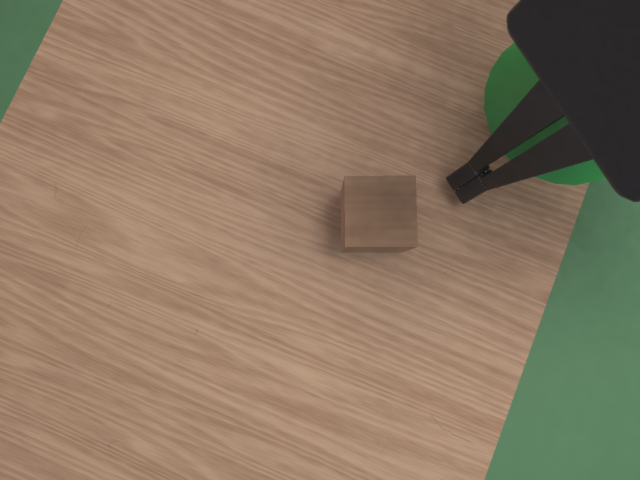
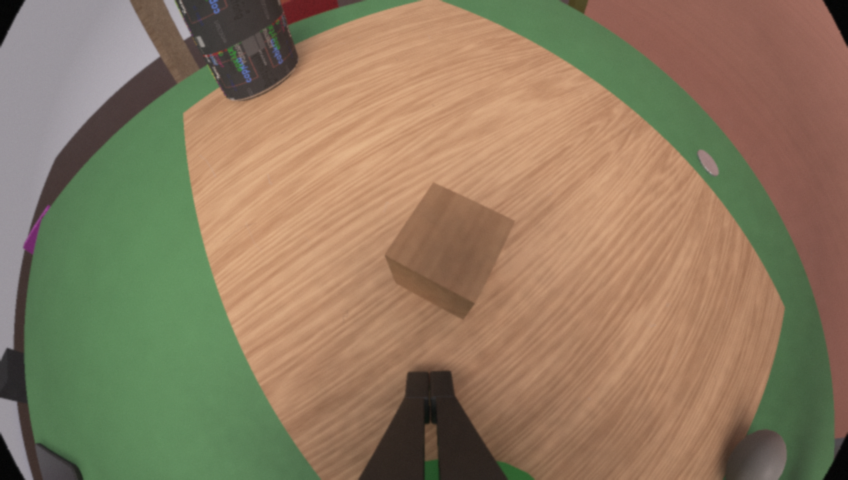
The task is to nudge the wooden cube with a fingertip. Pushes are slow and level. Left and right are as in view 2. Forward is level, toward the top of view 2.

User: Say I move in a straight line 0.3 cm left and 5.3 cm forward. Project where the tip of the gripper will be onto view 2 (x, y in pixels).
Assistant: (421, 243)

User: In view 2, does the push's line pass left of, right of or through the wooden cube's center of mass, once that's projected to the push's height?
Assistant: Left of it

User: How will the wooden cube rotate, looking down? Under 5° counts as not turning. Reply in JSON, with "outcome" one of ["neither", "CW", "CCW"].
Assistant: {"outcome": "CW"}
